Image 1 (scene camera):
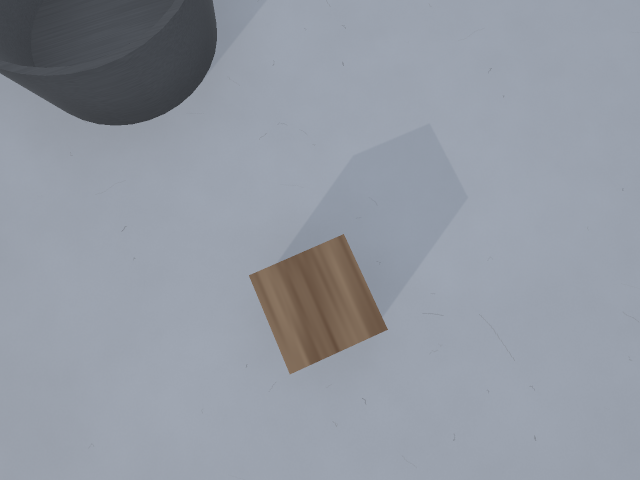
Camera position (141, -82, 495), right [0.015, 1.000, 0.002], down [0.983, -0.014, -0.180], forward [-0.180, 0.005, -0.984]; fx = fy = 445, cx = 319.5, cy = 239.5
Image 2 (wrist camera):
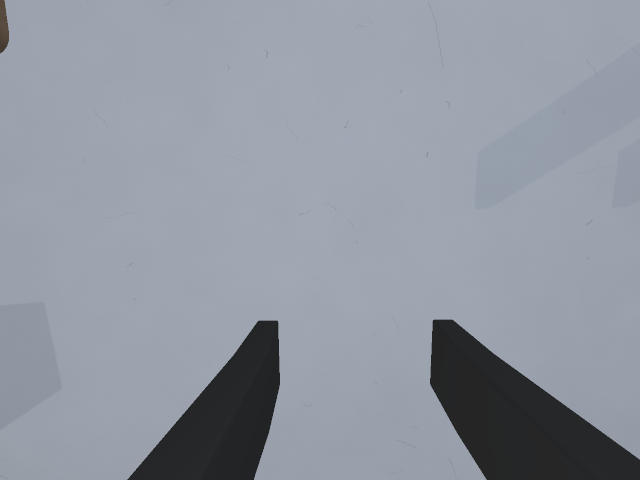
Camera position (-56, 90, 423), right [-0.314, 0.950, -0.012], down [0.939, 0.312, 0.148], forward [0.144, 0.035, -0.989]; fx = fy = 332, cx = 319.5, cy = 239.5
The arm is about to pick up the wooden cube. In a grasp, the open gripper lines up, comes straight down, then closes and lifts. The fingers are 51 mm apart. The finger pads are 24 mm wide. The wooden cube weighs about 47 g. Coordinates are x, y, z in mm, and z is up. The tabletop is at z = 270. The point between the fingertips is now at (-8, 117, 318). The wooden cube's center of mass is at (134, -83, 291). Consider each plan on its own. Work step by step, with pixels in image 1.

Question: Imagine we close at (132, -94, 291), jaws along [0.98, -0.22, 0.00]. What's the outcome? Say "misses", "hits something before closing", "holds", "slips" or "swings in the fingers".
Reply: Open fingertips: (280, 356) and (304, 245)
Their height above the table: 21 mm
Way in: a finger hits the wooden cube at (304, 367).
Answer: hits something before closing

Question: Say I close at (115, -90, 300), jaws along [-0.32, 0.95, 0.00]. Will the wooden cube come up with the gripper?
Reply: Open fingertips: (244, 281) and (354, 242)
Their height above the table: 30 mm
Way in: clear.
The fingers overlap it by 13 mm from their tips.
Width at the pads: 43 mm
Once gripped, the pads press on it head-on.
Weight: about 47 g
Center of mass: (317, 304), 17 mm horizontally from the middle of where it's gripped
The pads can hold that.
Answer: Yes.
